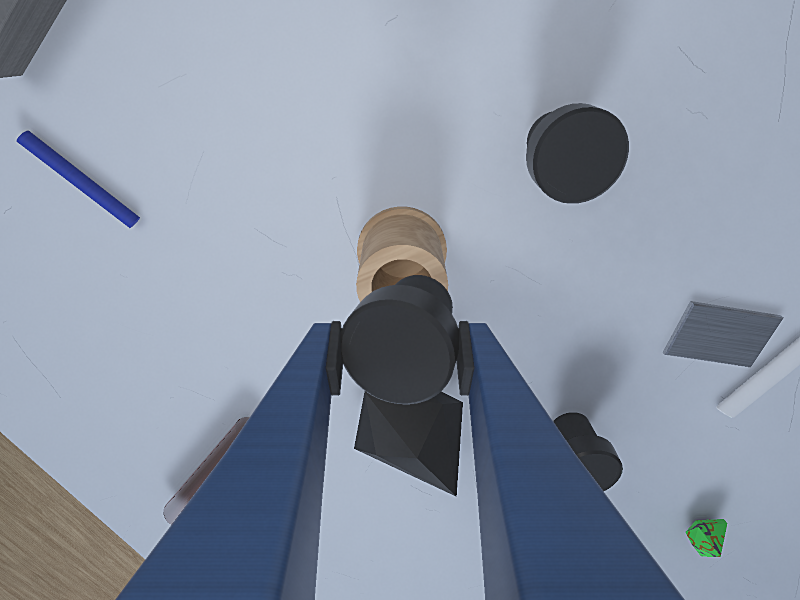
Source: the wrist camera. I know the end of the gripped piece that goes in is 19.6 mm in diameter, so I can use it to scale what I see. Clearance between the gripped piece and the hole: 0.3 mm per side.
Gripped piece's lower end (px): (420, 305)
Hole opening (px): (402, 287)
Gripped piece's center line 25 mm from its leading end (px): (398, 349)
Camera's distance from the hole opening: 15.4 cm
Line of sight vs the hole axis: 28°
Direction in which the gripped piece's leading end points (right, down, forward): [0.25, -0.40, 0.88]
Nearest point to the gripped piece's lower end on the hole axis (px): (402, 321)
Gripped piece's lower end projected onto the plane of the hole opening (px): (417, 272)

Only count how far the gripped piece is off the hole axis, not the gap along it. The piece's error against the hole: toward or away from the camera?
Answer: Toward

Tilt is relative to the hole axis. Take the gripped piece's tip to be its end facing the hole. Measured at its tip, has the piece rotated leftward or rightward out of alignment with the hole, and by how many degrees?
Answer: Rightward, 14°

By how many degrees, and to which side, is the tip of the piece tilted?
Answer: 14° to the right

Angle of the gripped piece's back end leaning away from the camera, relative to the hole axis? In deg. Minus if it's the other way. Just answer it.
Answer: -6
